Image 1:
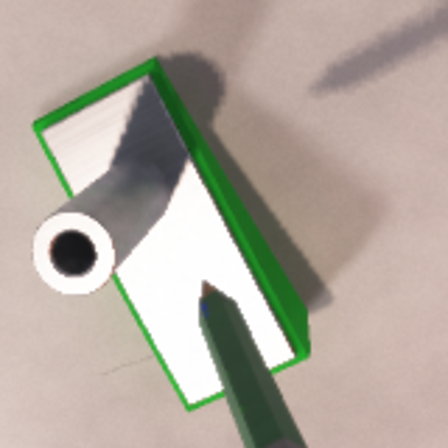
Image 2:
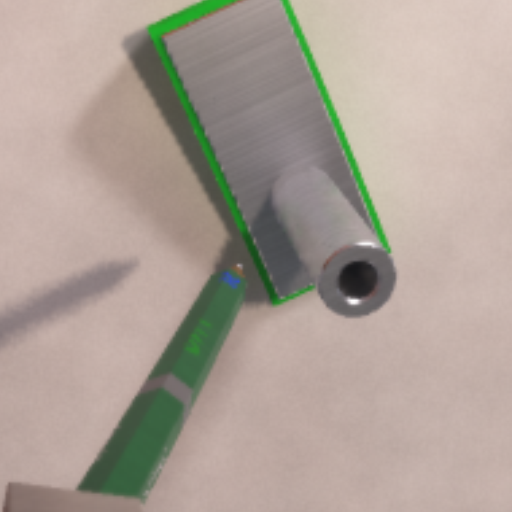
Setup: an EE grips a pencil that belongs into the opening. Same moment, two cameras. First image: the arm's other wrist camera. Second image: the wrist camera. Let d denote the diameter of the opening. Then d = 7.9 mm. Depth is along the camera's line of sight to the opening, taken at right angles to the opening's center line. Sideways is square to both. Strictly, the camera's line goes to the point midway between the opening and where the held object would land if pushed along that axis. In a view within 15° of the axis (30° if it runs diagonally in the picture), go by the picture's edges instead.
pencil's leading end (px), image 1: [204, 280]
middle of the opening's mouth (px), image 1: [72, 253]
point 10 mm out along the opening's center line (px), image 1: [56, 269]
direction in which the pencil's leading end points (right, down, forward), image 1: [-0.30, -0.33, 0.89]
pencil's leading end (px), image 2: [239, 266]
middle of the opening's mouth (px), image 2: [358, 281]
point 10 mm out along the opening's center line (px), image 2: [372, 302]
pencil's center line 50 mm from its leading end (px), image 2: [187, 362]
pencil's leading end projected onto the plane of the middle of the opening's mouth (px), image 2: [237, 262]
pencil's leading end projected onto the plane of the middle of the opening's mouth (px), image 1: [205, 277]
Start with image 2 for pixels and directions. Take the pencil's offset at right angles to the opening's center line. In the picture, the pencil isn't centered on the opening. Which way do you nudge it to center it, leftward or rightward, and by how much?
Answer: Rightward, 18.3 mm
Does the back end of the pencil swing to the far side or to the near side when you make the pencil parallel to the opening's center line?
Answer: far side
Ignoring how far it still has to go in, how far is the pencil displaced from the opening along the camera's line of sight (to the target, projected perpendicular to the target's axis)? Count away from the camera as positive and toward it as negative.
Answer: -15.7 mm
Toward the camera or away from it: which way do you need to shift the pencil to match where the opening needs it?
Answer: Away
